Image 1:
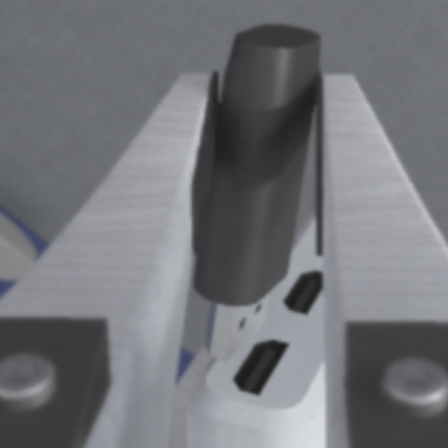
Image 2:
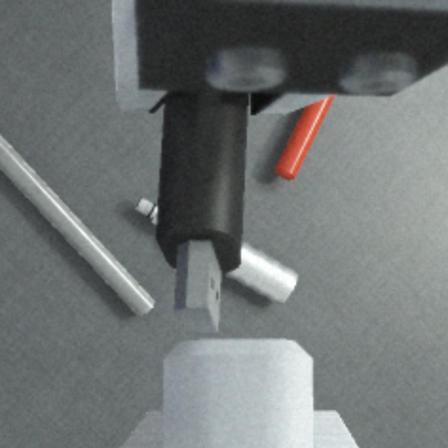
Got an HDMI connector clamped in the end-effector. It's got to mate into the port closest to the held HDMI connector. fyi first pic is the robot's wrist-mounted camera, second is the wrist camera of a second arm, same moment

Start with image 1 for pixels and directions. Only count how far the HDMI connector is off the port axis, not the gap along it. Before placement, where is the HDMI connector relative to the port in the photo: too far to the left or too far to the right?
It's too far to the left.
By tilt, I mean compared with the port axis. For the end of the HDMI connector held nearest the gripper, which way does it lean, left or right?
right
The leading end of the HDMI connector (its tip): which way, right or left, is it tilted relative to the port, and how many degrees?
Left, 5°
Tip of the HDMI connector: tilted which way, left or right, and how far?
5° to the left
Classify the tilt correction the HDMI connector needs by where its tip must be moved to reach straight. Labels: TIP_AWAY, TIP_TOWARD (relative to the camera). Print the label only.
TIP_AWAY
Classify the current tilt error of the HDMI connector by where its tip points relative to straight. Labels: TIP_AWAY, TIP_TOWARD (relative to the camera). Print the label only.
TIP_TOWARD
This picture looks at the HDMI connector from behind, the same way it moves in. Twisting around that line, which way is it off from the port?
Clockwise.
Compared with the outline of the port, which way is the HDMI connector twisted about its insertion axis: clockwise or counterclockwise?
It's twisted clockwise.
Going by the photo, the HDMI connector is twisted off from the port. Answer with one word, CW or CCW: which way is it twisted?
CW
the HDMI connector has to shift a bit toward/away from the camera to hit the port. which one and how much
toward, 1 mm
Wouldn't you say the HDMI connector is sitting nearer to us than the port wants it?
No
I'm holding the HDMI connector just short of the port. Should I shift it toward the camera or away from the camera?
I should shift it toward the camera.
